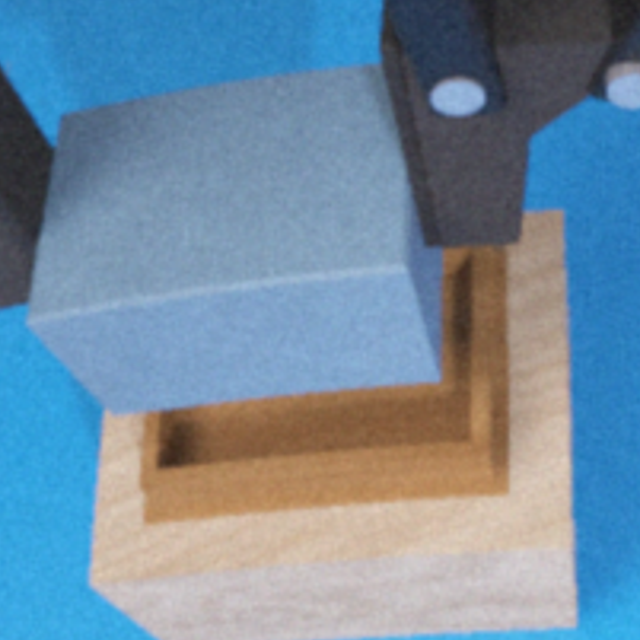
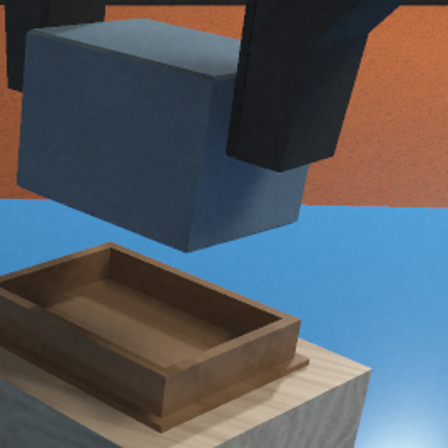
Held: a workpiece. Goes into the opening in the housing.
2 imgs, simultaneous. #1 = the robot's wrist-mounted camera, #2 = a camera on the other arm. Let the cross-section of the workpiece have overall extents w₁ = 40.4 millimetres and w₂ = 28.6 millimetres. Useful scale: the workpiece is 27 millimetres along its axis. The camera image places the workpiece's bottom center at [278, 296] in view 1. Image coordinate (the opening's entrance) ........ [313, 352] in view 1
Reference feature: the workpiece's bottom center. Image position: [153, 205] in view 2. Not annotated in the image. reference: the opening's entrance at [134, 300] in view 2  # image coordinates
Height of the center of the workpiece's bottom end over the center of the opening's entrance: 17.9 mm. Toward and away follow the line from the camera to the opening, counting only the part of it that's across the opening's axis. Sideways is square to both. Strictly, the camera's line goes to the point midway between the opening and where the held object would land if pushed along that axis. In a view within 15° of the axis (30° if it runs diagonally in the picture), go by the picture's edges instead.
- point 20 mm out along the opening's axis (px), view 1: [279, 276]
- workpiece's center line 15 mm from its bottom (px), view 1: [247, 235]
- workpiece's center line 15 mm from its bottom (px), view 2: [164, 117]
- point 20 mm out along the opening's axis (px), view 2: [145, 194]
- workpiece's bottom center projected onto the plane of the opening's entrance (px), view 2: [143, 299]
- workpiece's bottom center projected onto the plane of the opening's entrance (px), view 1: [309, 363]
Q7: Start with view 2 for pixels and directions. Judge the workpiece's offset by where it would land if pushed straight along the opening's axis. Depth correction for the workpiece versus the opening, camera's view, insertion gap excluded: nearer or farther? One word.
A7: nearer
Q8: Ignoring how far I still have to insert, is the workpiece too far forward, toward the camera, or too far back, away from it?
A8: It's too far back.
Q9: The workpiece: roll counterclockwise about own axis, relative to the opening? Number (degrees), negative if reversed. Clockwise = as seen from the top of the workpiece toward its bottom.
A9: 0
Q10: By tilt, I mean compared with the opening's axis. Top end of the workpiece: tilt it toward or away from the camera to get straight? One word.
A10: toward
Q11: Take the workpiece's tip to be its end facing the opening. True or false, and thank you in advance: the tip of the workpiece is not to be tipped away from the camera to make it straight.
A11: False
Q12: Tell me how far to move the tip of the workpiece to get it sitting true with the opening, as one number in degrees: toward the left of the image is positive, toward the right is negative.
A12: -2°
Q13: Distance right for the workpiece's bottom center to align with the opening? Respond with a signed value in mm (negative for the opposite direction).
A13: -1
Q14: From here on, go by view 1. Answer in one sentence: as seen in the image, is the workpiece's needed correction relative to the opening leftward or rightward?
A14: Its needed correction is rightward.
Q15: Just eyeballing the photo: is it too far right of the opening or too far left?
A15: It's too far left.
